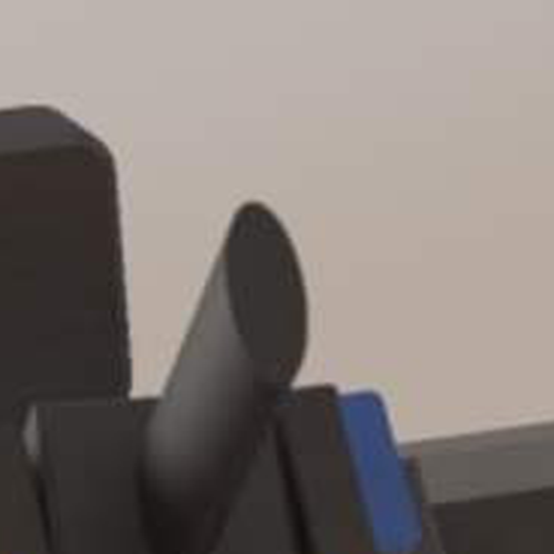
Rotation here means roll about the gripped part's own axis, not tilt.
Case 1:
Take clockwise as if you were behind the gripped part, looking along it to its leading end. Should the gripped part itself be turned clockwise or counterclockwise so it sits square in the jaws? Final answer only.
clockwise
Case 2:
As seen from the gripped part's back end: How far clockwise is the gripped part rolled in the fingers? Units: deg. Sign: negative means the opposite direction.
-5
